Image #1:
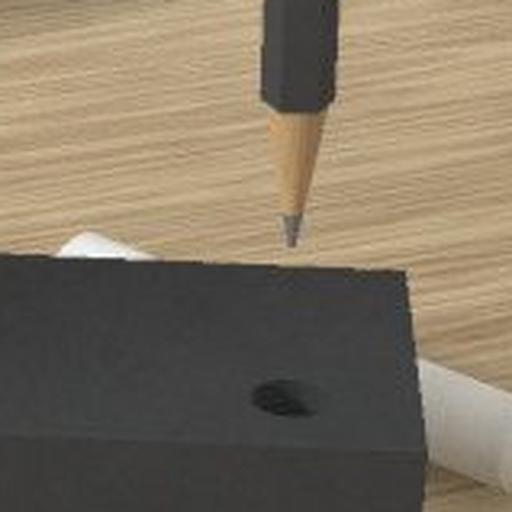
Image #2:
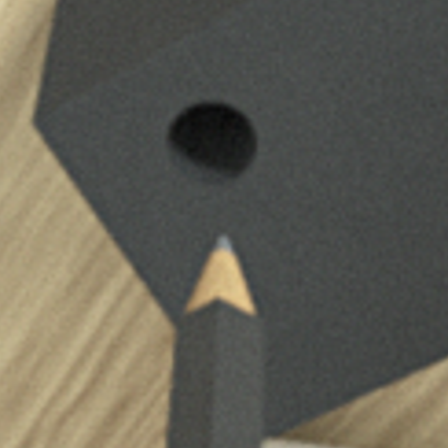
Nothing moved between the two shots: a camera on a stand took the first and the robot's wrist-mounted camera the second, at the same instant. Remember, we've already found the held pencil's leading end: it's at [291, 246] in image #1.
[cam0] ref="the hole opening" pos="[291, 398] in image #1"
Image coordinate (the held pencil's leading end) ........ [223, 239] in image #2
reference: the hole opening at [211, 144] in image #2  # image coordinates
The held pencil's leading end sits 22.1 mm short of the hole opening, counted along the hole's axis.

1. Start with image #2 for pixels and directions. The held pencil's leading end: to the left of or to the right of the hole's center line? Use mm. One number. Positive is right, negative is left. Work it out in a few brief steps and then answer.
Leading end at [223, 239], hole at [211, 144]
Gap along the axis ≈ 22.1 mm
Pushed straight in, it lands at [223, 145]
Its miss has a component of 12.3 px right
Scale that way ≈ 8.22 px/mm
Offset = 12.3 / 8.22 = 1.5 mm
So: +1.5
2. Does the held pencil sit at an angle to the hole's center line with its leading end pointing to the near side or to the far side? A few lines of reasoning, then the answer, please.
If it were straight, the held pencil would be seen about 30° from end-on
It's seen about 27° from end-on
Its tail end leans 30 - 27 = 3° to the near side, so its leading end points to the far side
So: Far side
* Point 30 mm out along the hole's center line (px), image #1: [304, 195]
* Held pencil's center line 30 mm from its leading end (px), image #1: [299, 42]
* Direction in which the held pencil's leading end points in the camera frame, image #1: [-0.03, 0.90, 0.44]
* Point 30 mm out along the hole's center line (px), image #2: [208, 277]
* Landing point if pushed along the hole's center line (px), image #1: [282, 395]
